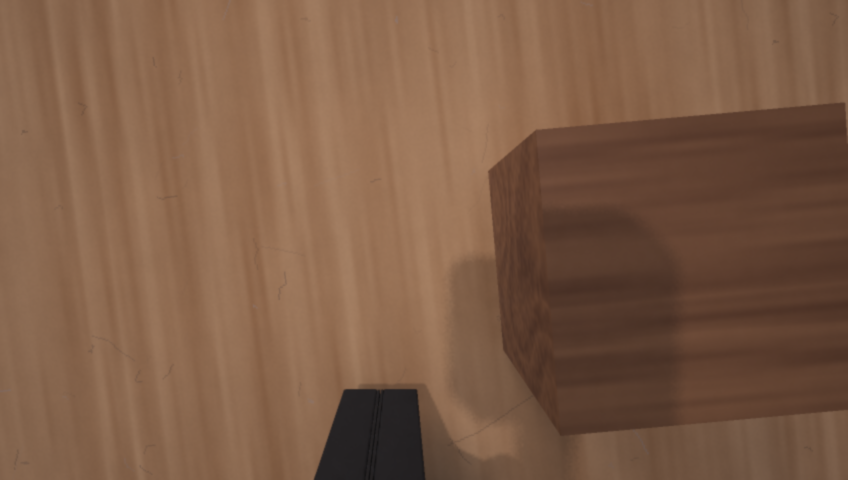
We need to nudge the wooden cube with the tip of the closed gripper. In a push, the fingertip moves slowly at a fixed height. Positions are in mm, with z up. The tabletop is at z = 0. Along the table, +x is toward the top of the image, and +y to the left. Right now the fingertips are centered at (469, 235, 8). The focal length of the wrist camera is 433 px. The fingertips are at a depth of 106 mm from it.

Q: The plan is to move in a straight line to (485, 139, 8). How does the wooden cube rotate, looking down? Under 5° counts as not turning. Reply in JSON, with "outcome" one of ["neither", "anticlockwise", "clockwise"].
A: {"outcome": "neither"}
